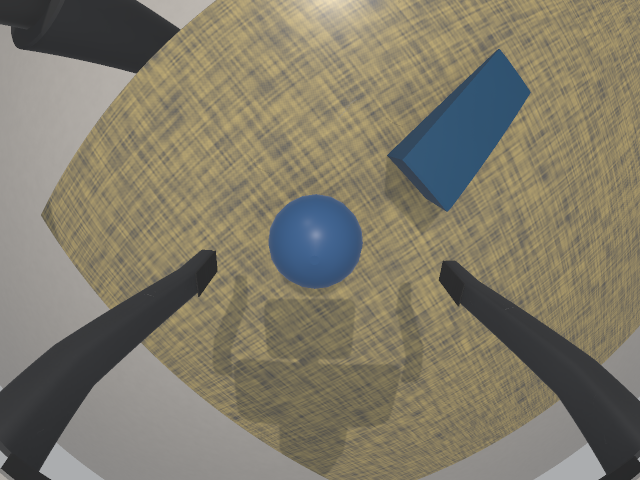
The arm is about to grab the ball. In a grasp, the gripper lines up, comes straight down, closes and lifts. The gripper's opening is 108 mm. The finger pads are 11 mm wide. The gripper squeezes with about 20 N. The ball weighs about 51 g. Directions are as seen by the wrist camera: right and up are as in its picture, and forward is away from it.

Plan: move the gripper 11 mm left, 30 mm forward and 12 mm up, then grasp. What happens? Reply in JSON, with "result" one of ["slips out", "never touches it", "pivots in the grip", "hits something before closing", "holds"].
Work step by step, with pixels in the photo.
Open fingertips: (216, 236) and (403, 244)
Their height above the table: 34 mm
Way in: clear.
The fingers overlap it by 21 mm from their tips.
Width at the pads: 52 mm
Once gripped, the pads press on it about 10° from head-on.
Weight: about 51 g
Center of mass: (315, 241), 3 mm horizontally from the middle of where it's gripped
The pads can hold that.
Answer: {"result": "holds"}

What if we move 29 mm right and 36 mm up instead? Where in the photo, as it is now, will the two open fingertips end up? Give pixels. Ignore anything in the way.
(277, 182) and (489, 198)

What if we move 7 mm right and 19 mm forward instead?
(240, 258) and (438, 266)

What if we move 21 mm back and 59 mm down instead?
(209, 394) and (447, 399)
